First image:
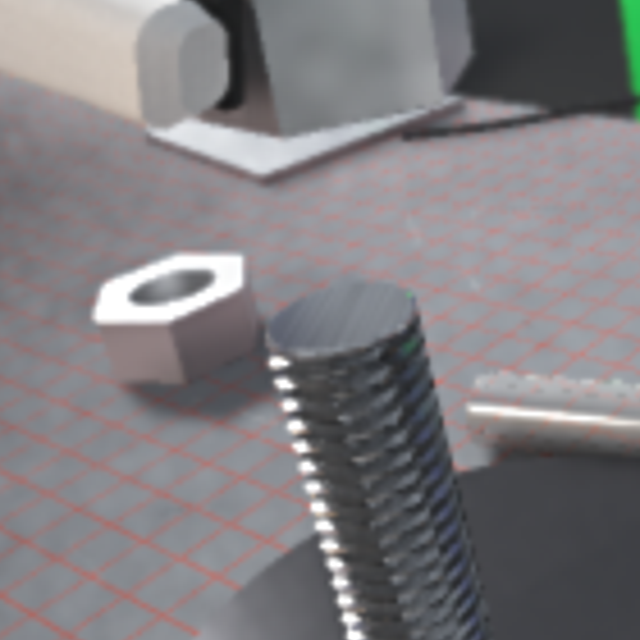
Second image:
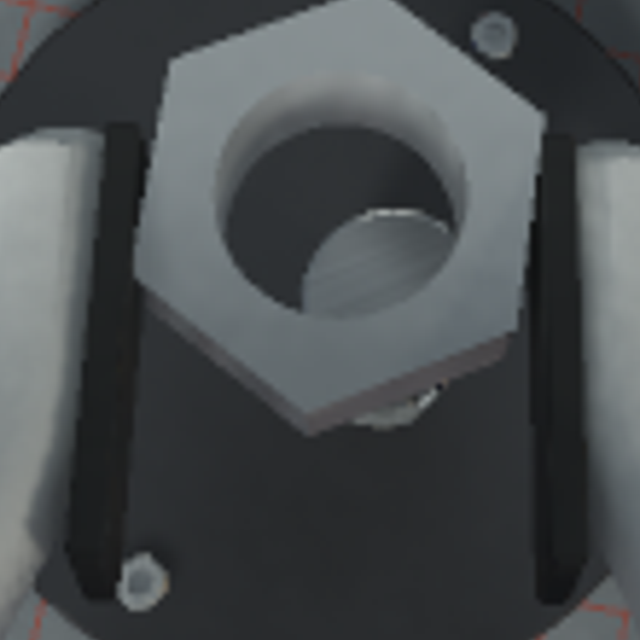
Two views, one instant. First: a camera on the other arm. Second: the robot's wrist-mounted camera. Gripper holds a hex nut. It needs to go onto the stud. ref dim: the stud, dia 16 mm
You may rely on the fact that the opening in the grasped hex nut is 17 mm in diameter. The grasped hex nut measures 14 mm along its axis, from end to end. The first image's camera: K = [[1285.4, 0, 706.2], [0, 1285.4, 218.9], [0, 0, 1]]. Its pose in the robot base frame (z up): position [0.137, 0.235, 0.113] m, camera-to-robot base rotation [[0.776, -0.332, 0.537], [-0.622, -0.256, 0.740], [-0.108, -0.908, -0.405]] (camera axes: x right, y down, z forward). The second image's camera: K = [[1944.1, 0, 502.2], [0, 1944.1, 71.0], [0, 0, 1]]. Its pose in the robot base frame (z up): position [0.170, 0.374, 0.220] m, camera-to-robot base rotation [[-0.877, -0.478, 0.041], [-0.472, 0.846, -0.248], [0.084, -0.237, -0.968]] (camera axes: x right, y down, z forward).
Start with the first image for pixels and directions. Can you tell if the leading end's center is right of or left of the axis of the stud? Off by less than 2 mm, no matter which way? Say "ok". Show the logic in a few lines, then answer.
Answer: Leading end at (329, 85), stud at (340, 313)
Gap along the axis ≈ 23.2 mm
Pushed straight on, it lands at (379, 294)
Its miss has a component of 42.5 px right
Scale that way ≈ 9.96 px/mm
Offset = 42.5 / 9.96 = 4.3 mm
Answer: right
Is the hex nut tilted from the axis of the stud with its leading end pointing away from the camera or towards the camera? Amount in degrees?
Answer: 2° away
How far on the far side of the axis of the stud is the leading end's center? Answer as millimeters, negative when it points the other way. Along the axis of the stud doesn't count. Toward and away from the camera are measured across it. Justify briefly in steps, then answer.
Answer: Leading end at (329, 85), stud at (340, 313)
Gap along the axis ≈ 23.2 mm
Pushed straight on, it lands at (379, 294)
Its miss has a component of 9.1 px away from the camera
Scale that way ≈ 4.03 px/mm
Offset = 9.1 / 4.03 = 2.3 mm
Answer: 2.3
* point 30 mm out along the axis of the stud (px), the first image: (268, 32)
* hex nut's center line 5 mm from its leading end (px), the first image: (320, 36)
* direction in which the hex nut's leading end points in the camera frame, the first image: [0.05, 0.90, 0.42]
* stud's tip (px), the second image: (393, 297)
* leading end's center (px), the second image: (341, 235)
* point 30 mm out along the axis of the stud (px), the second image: (406, 244)
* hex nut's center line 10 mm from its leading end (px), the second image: (341, 204)
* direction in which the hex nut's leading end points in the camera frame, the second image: [-0.08, 0.29, 0.95]
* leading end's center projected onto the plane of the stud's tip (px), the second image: (340, 278)
